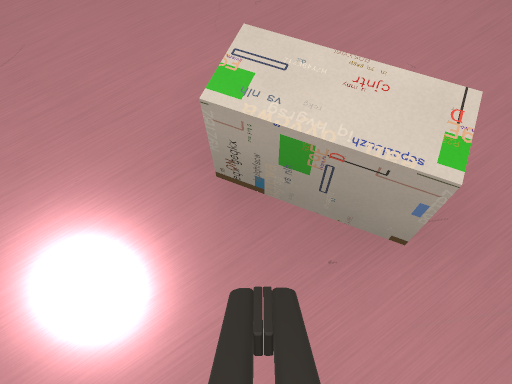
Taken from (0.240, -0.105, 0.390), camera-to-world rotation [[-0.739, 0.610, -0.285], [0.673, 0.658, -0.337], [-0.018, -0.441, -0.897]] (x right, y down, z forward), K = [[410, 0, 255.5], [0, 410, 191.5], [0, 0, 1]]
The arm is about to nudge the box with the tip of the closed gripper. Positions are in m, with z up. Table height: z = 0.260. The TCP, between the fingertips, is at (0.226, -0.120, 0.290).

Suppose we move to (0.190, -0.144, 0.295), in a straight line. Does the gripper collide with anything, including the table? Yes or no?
Yes

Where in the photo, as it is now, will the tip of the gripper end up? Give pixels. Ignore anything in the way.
(302, 138)

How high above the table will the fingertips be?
0.035 m

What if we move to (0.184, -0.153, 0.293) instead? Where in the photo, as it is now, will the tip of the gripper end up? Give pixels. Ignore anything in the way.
(294, 110)
